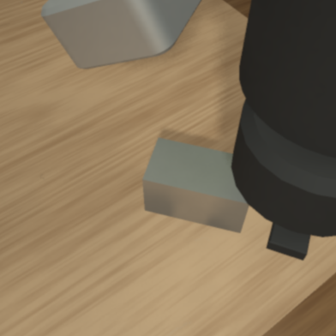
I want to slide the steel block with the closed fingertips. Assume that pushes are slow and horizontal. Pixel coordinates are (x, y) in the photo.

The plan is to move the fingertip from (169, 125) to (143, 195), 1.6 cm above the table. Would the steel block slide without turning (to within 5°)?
No.
